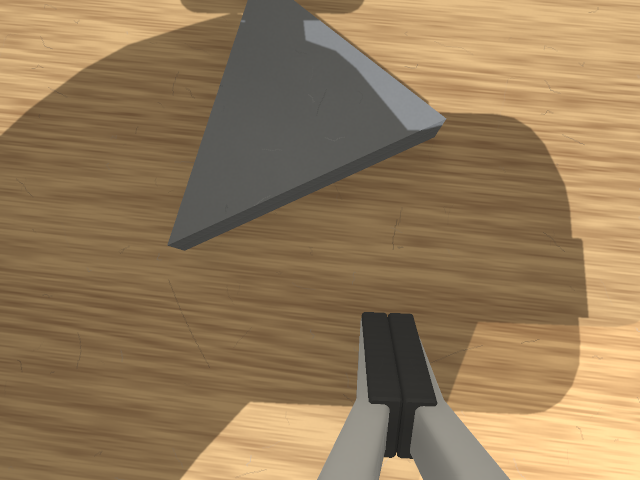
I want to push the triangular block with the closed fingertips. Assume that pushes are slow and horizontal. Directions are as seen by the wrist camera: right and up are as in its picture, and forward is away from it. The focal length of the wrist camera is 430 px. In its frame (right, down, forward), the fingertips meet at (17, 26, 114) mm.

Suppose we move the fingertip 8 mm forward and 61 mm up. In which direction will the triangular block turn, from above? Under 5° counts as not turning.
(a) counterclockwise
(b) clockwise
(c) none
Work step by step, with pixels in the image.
The push goes from (385, 337) to (380, 115).
In the image, it goes mostly up.
The center of mass is at (292, 118).
The push's line passes right of the center of mass.
Pushing up, right of the center of mass, turns it counterclockwise.
Answer: a

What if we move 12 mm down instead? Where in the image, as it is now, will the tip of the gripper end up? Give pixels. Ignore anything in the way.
(385, 384)

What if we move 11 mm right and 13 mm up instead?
(426, 289)
